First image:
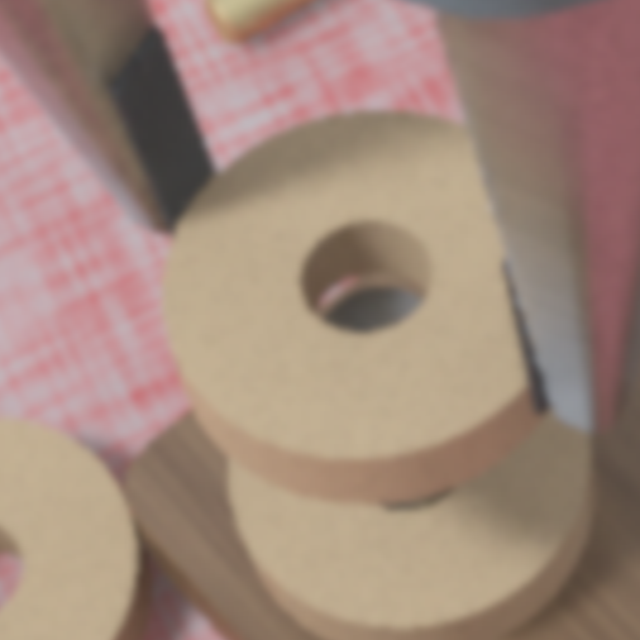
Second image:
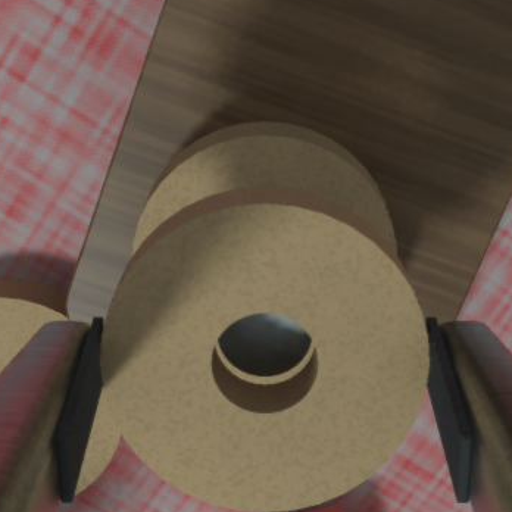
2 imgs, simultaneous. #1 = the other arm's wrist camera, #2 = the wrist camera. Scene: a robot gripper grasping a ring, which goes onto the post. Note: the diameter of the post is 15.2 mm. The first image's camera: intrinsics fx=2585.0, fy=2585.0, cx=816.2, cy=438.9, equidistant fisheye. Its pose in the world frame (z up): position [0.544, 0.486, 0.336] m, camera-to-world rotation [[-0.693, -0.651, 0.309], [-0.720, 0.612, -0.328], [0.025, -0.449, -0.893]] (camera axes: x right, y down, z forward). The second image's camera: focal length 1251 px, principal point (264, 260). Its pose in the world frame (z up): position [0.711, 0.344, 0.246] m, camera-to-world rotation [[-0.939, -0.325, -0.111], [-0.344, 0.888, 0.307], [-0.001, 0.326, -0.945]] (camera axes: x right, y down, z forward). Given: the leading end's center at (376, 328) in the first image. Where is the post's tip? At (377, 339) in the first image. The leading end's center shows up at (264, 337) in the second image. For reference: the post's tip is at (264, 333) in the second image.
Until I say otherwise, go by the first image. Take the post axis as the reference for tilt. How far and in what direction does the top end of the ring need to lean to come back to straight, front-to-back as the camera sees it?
2° toward the camera

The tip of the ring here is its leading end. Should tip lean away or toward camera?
away

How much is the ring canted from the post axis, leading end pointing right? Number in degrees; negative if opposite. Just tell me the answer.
-2

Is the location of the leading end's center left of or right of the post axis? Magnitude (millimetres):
0 mm
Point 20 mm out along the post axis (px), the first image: (355, 255)
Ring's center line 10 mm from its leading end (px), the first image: (367, 283)
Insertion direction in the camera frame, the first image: [-0.02, 0.45, 0.89]
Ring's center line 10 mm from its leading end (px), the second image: (264, 360)
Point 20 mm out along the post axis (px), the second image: (264, 385)
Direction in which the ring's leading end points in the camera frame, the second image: [0.00, -0.28, 0.96]
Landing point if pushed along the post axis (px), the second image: (264, 331)
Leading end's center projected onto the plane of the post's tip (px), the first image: (378, 337)
